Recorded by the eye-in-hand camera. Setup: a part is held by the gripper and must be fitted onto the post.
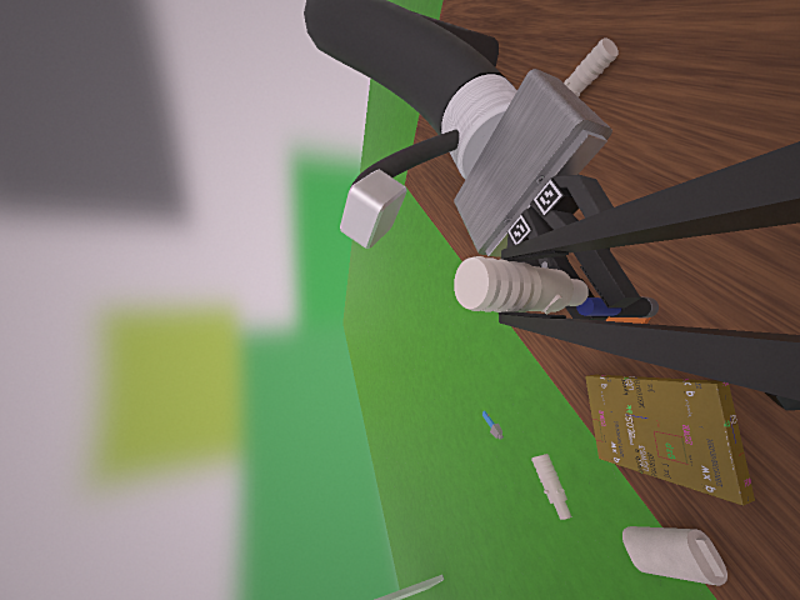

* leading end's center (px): (575, 292)
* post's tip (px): (585, 306)
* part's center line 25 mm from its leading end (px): (544, 290)
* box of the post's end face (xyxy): [576, 297, 593, 315]
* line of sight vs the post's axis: 35°
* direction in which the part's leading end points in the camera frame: [0.89, 0.03, 0.45]

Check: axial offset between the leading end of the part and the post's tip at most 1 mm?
yes
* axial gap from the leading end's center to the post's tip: 1 mm
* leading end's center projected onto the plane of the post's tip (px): (576, 292)
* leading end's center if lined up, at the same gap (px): (584, 306)

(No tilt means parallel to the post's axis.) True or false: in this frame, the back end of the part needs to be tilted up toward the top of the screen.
False

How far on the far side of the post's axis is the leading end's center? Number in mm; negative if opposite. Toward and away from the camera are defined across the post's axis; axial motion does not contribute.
6

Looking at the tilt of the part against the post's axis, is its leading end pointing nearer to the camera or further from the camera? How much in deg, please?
4° further
